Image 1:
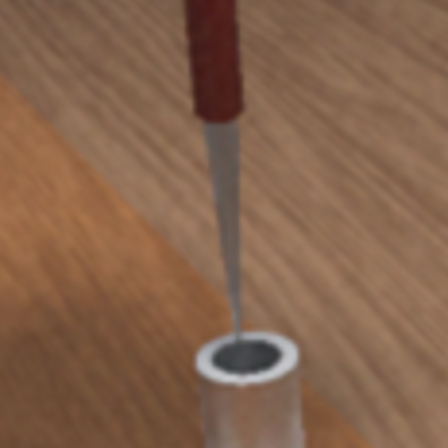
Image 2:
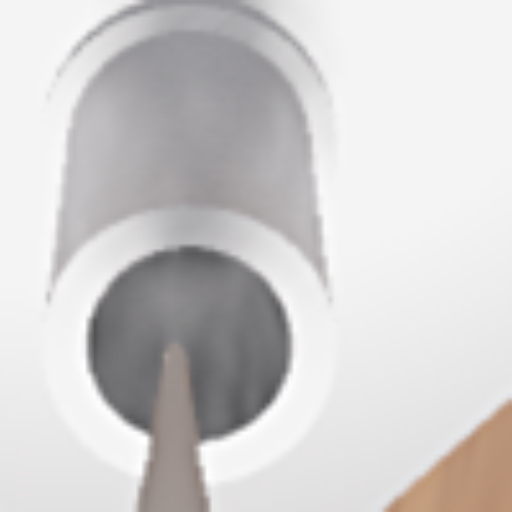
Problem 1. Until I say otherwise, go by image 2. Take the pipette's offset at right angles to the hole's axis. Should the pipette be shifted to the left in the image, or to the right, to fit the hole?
It should be shifted to the right.
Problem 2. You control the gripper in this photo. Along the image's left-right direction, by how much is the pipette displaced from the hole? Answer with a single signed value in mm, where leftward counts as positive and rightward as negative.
+1 mm
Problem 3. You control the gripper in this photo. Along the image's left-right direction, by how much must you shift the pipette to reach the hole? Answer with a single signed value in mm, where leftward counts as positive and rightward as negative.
-1 mm
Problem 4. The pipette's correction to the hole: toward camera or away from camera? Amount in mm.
Away from camera, 1 mm.
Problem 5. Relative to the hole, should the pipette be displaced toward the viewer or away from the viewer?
Away from the viewer
